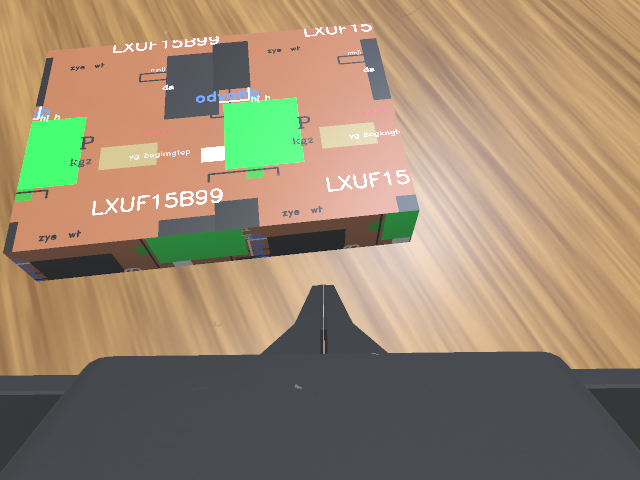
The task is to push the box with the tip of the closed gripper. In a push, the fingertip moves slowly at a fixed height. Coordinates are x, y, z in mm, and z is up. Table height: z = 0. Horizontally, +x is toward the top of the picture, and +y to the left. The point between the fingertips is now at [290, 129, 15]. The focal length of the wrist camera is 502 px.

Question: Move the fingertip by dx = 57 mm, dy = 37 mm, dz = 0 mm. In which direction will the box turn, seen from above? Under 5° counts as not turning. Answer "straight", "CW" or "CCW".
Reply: straight
